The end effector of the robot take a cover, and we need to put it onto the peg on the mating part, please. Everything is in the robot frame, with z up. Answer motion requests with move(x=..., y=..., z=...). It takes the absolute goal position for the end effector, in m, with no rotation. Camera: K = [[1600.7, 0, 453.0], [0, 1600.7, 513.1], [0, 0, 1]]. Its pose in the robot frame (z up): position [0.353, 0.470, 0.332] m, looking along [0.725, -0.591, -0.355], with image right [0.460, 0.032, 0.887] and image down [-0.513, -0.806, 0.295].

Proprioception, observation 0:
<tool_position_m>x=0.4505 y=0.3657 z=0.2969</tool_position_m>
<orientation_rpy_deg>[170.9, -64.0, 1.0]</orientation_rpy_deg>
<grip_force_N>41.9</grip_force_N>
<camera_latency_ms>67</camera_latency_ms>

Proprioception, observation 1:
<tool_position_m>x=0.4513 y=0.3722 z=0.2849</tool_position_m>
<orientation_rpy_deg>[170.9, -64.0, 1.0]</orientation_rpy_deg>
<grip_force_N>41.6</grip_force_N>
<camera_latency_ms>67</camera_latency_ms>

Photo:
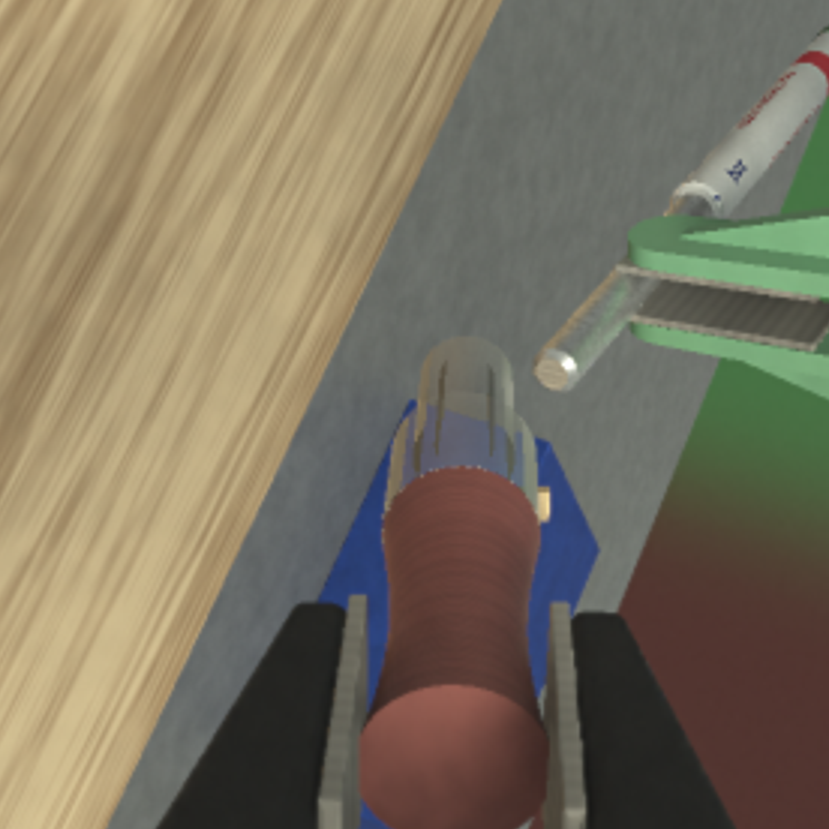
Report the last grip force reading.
41.6 N
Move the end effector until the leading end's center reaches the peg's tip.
move(x=0.4605, y=0.3706, z=0.2932)
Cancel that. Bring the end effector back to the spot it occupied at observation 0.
move(x=0.4505, y=0.3657, z=0.2969)
